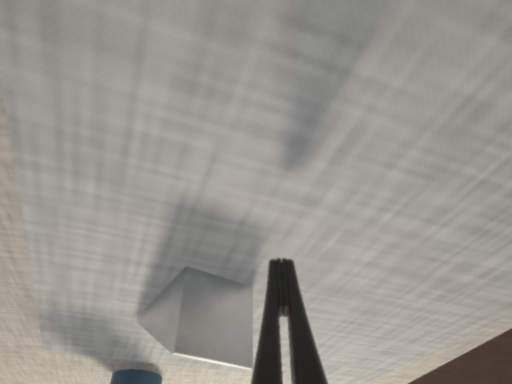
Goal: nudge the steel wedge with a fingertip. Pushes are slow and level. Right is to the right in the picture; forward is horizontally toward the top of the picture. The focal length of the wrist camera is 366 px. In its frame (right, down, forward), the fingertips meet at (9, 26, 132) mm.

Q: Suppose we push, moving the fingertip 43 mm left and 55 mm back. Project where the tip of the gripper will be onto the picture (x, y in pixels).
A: (184, 327)

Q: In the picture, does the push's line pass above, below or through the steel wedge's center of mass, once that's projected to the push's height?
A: Above it

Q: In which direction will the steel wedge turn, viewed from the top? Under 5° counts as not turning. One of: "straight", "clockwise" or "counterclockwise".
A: counterclockwise
